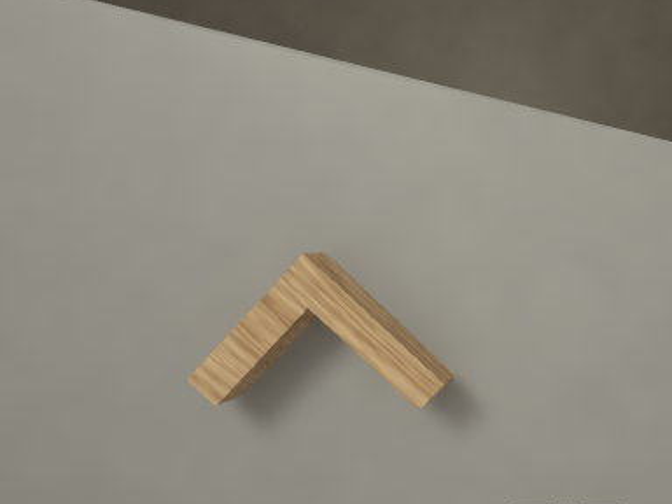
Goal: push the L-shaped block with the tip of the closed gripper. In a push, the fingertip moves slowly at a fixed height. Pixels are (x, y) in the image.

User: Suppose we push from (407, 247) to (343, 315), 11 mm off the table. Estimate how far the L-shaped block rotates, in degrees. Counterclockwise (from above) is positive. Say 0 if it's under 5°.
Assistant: 0
